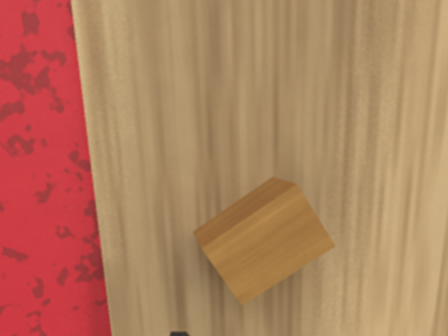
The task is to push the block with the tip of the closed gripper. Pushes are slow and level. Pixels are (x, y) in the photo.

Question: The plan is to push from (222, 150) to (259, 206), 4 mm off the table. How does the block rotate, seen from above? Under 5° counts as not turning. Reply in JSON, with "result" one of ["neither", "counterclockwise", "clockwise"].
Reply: {"result": "clockwise"}
